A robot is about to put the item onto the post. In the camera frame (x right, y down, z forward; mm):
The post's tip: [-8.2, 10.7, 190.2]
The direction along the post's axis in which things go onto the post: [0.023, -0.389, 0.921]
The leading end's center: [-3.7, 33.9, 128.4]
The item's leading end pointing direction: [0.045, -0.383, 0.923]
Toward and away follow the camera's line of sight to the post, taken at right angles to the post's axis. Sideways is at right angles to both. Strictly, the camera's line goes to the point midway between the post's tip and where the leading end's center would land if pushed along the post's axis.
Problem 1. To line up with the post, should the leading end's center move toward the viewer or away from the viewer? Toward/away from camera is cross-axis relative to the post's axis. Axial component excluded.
away

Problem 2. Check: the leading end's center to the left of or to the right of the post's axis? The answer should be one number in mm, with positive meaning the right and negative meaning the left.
6

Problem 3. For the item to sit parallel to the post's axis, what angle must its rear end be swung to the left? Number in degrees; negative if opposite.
-1
